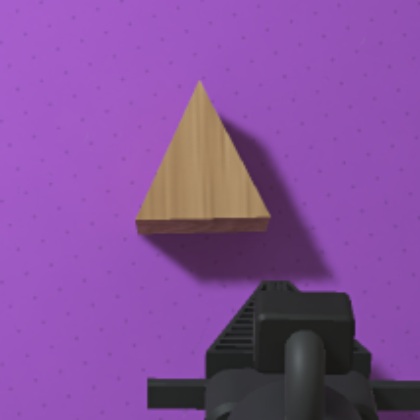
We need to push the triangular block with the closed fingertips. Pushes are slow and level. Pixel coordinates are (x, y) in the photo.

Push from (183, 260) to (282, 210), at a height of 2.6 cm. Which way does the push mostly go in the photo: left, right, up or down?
right

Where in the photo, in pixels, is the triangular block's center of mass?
(201, 180)

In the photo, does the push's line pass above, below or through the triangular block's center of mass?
Below it

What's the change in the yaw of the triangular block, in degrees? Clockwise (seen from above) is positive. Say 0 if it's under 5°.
-17
